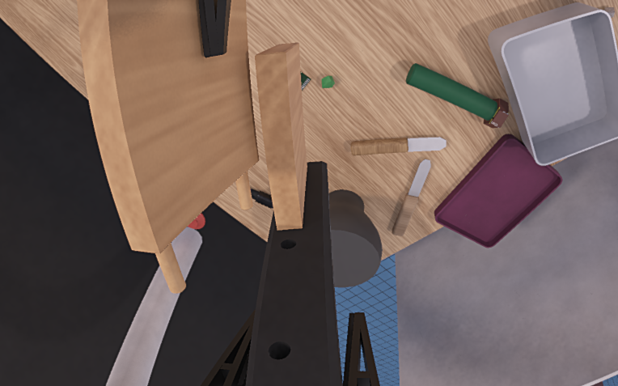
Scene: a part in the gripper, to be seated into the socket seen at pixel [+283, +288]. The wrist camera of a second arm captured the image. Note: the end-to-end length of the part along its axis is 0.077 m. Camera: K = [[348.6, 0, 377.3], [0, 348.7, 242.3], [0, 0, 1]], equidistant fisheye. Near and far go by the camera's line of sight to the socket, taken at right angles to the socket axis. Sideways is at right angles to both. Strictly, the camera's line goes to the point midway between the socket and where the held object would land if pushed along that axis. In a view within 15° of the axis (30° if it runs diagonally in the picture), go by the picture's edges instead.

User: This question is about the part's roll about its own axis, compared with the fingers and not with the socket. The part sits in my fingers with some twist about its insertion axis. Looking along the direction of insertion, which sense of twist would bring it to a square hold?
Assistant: Counterclockwise

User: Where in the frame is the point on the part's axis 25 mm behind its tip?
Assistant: (198, 164)

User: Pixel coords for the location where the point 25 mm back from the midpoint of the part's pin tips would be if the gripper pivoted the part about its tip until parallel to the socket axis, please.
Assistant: (197, 166)

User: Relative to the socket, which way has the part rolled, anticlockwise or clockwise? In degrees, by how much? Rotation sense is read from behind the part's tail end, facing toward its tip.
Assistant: Clockwise, 15 deg

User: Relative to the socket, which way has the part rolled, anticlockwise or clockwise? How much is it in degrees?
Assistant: Clockwise, 15 deg

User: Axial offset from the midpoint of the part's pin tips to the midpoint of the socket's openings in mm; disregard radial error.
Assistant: 11.1 mm

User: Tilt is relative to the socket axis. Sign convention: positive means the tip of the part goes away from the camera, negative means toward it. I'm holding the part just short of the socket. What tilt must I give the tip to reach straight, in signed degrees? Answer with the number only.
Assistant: 3

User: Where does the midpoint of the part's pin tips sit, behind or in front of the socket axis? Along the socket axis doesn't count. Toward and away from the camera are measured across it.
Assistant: Behind

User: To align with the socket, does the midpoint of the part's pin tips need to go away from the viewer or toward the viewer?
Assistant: Toward

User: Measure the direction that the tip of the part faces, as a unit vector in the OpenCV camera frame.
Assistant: [-0.01, 0.84, 0.55]

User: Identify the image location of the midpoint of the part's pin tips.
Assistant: (217, 242)

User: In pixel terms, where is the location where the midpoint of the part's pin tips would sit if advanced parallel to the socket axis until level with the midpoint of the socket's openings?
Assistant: (225, 270)
